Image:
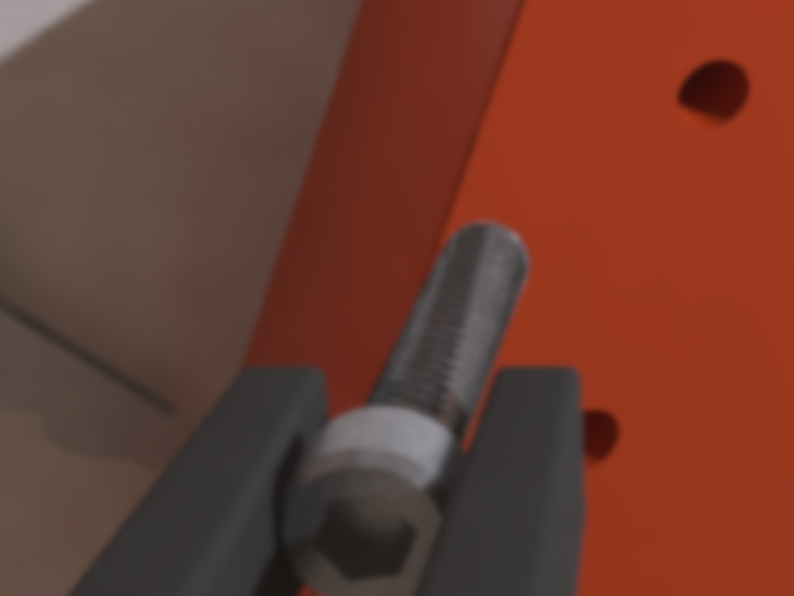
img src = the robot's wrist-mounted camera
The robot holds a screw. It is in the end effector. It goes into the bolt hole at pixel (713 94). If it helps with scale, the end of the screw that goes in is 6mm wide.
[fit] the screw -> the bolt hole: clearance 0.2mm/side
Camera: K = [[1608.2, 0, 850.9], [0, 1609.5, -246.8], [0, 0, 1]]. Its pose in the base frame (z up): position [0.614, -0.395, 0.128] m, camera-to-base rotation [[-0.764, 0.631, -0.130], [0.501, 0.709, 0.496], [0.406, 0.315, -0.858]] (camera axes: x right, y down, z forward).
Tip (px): (485, 260)
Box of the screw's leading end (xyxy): [441, 220, 529, 299]
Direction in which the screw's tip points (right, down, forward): [0.00, -0.20, 0.98]
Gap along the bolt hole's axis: 19.3 mm
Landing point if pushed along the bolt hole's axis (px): (432, 113)
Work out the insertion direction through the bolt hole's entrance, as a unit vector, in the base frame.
[0.00, 0.00, -1.00]
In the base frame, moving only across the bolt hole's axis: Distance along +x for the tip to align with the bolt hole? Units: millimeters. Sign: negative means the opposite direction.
-16.7
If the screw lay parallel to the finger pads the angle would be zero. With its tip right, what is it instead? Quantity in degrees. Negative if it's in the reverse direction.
0
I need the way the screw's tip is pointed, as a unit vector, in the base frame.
[-0.26, 0.34, -0.90]
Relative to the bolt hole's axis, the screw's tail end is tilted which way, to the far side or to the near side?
Near side
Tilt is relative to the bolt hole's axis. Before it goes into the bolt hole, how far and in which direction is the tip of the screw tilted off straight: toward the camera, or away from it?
17° away from the camera
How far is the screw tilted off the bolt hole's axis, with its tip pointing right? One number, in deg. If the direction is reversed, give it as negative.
+19
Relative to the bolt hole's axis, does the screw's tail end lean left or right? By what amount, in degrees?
Left, 19 degrees
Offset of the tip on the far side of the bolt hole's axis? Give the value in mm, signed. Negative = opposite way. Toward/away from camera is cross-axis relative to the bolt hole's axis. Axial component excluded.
-11.4
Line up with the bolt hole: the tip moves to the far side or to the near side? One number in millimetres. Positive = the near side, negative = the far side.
-11.4
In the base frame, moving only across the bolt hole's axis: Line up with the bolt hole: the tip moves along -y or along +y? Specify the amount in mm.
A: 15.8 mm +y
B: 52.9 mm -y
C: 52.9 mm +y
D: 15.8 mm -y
A
